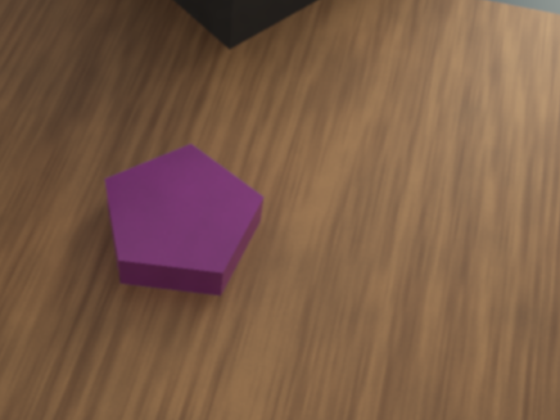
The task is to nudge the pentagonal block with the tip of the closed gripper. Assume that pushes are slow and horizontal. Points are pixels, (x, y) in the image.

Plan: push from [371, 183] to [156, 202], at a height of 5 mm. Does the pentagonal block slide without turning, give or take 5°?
No

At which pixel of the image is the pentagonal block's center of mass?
[180, 220]

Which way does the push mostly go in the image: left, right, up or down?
left
